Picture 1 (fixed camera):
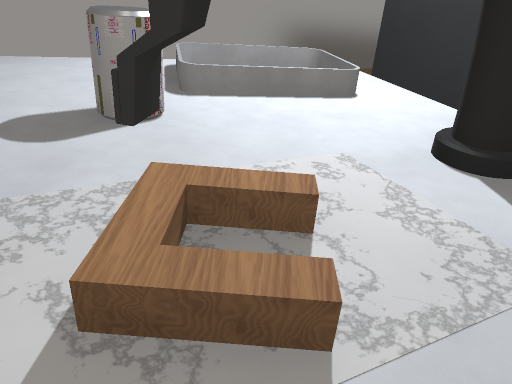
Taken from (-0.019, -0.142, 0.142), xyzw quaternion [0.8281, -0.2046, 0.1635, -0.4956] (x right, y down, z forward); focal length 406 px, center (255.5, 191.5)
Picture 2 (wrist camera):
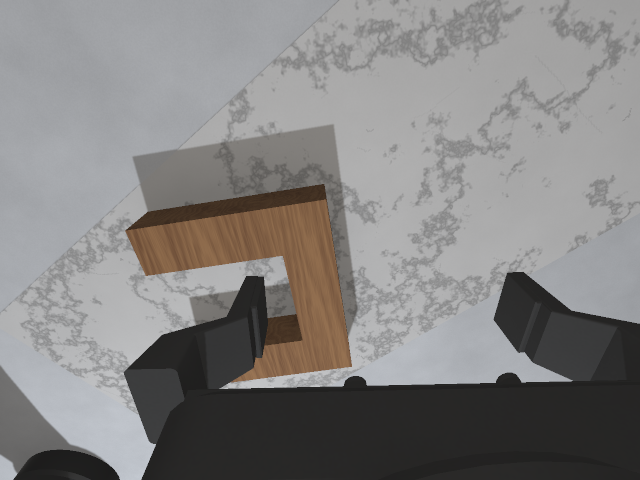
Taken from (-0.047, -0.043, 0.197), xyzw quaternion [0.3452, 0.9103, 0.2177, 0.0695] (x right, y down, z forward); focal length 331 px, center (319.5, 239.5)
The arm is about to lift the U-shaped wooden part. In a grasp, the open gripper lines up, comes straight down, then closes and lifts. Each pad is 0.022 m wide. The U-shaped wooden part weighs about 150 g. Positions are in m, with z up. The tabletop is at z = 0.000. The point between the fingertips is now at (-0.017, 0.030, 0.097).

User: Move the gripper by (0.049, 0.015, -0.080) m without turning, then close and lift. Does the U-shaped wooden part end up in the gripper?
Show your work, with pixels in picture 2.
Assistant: Open fingertips: (243, 279) and (378, 277)
Their height above the table: 0.017 m
Way in: clear.
The fingers overlap it by 0.012 m from their tips.
Width at the pads: 0.033 m
Once gripped, the pads press on it head-on.
Weight: about 150 g
Center of mass: (269, 291), 0.034 m horizontally from the middle of where it's gripped
The pads can hold that.
Answer: Yes.
